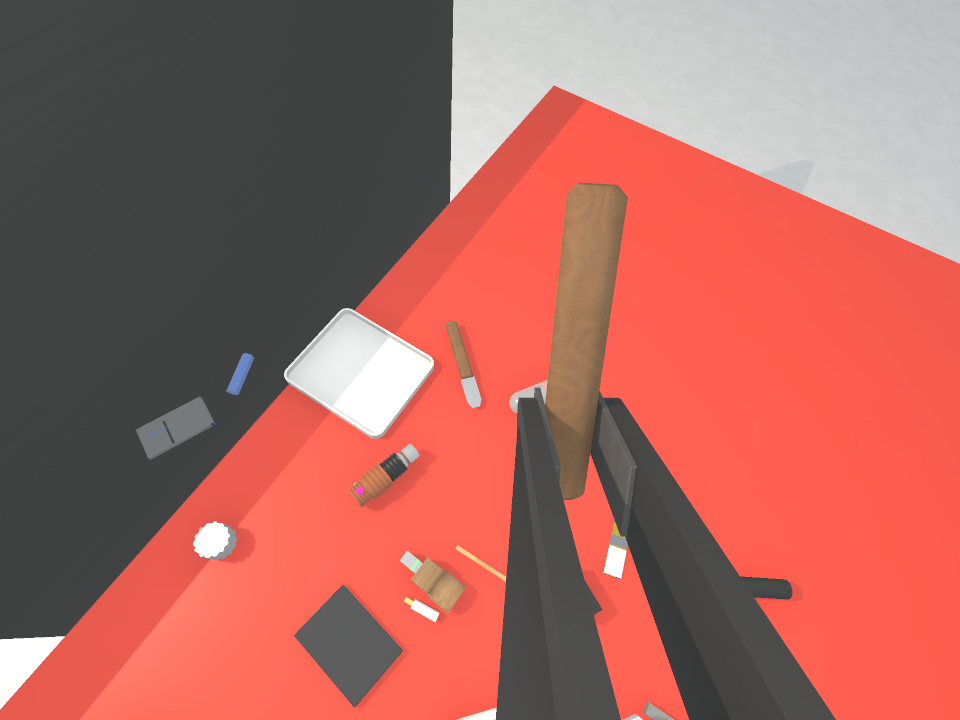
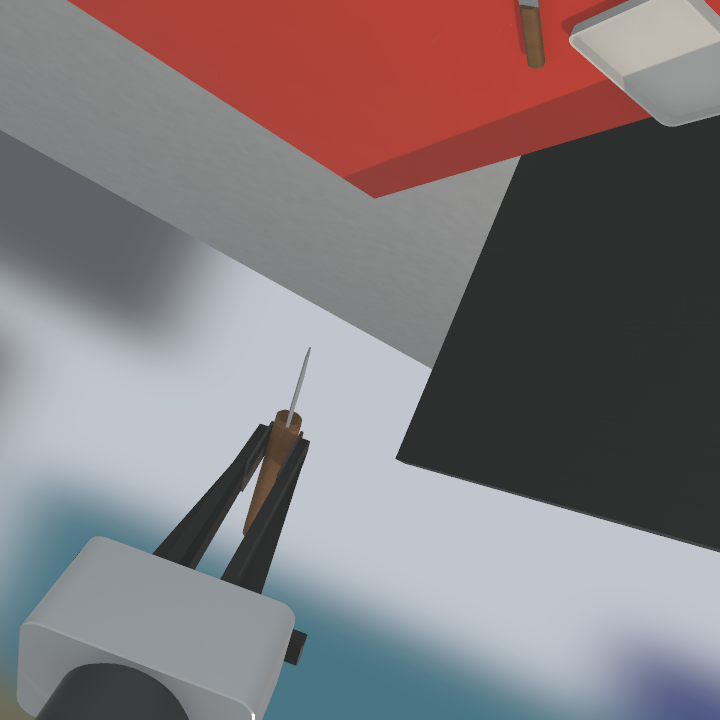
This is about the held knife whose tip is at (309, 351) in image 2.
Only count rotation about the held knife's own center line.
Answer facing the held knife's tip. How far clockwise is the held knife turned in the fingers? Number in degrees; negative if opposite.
-10.6
